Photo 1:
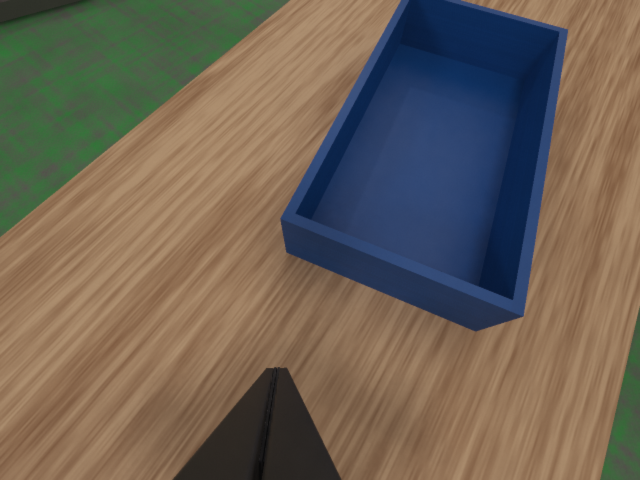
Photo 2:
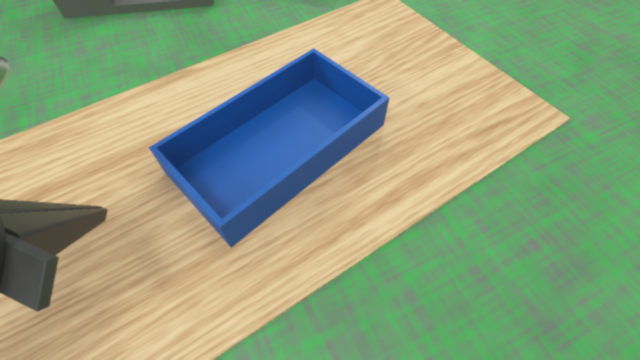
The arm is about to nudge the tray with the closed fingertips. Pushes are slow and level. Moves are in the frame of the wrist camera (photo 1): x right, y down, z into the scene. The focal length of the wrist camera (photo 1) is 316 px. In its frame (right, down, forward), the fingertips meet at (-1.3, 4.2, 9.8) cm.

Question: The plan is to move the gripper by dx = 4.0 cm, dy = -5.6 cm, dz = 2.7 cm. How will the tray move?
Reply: It slides along with almost no turn.

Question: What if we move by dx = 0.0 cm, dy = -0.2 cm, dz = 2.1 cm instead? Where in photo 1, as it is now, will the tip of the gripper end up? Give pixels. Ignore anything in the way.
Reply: (284, 347)

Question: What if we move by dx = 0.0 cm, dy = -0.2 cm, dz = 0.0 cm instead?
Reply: (277, 370)

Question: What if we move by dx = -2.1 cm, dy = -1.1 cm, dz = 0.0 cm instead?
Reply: (209, 340)

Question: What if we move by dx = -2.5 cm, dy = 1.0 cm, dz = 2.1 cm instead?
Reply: (219, 378)

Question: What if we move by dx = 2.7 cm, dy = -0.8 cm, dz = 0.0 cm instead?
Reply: (365, 350)

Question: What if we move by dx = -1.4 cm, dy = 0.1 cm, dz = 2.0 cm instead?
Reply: (246, 357)
